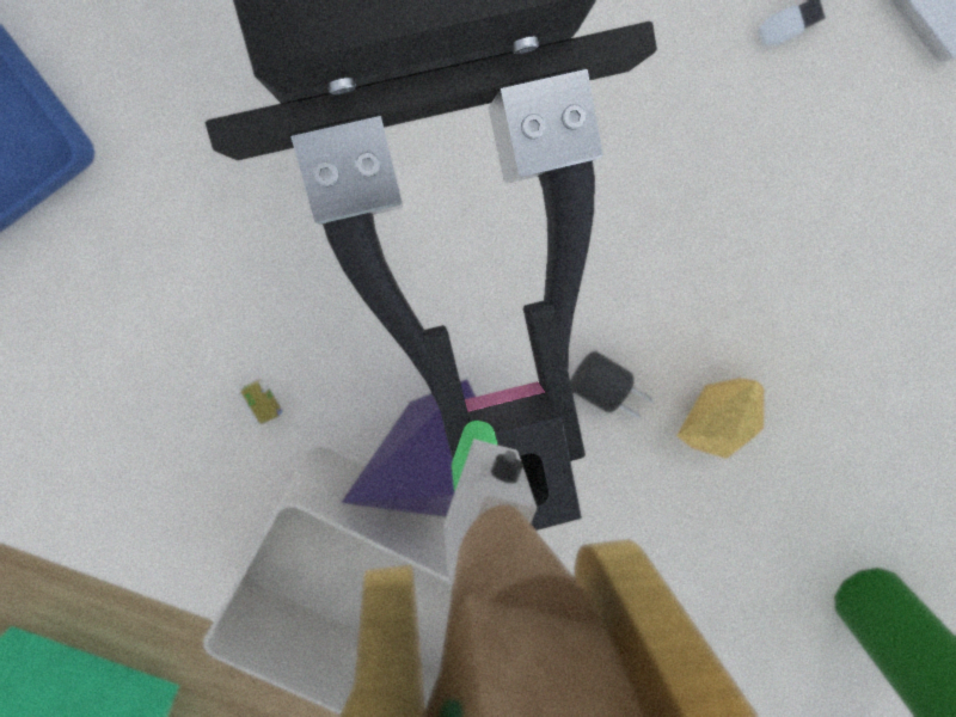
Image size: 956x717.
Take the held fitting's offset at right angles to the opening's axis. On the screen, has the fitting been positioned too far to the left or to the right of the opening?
It has been positioned too far to the left.
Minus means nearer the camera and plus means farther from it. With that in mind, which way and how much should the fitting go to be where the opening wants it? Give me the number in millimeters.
+15 mm
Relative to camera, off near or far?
Near
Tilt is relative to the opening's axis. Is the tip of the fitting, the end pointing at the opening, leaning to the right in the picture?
Yes
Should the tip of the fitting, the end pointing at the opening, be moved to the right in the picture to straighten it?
No
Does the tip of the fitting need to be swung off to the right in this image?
No.
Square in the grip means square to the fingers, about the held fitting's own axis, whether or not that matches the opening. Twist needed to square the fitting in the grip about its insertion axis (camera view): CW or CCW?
CCW
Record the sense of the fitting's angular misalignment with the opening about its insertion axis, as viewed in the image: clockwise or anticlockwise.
clockwise
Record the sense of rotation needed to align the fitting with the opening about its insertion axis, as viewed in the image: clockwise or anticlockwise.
anticlockwise
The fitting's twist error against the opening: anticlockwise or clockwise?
The twist error is clockwise.
